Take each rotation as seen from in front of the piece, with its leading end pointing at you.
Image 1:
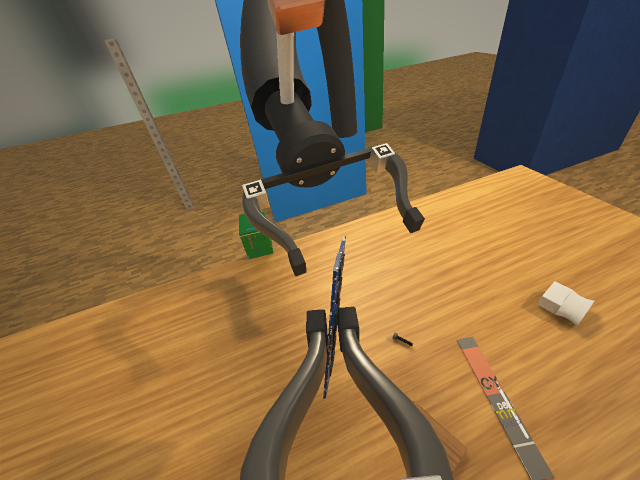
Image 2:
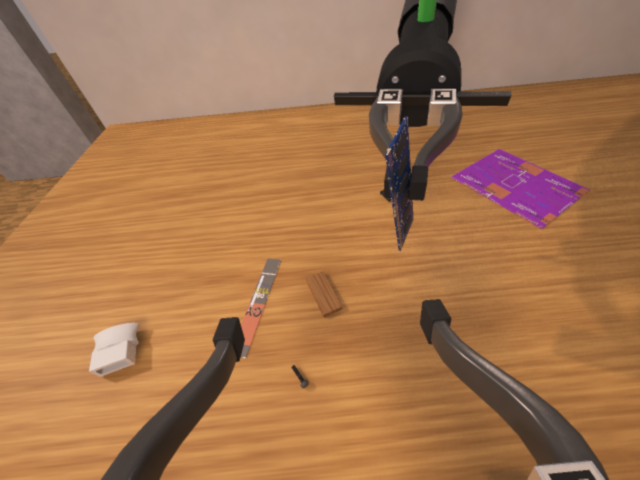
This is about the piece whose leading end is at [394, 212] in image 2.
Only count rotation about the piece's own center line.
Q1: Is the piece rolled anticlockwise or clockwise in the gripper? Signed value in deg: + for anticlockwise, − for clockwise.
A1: 7
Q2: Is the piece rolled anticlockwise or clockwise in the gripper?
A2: Anticlockwise
